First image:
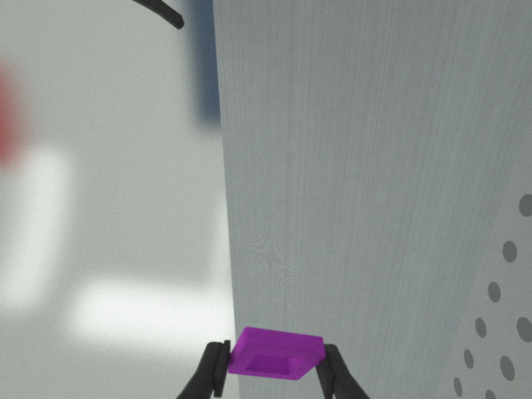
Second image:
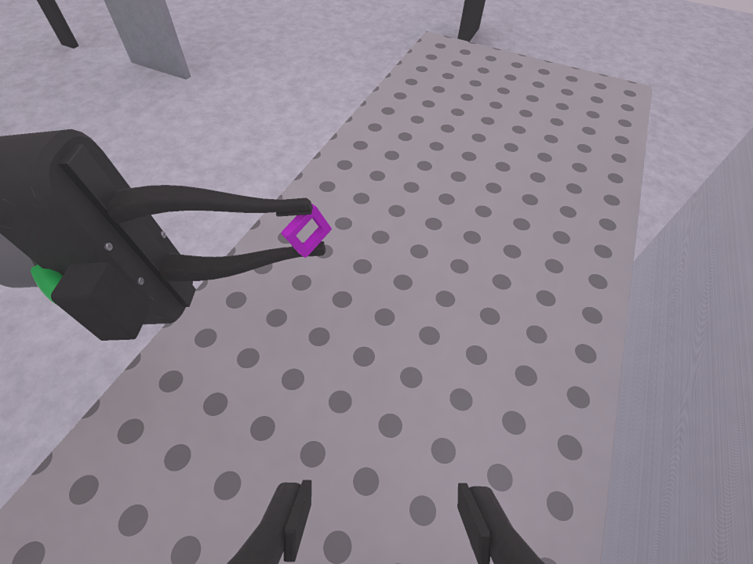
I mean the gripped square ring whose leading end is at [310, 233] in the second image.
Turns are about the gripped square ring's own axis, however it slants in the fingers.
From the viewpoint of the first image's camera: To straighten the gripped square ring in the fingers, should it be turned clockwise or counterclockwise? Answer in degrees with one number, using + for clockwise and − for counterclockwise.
-15
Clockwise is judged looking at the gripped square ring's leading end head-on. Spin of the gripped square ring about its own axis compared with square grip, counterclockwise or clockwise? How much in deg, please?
15° counterclockwise
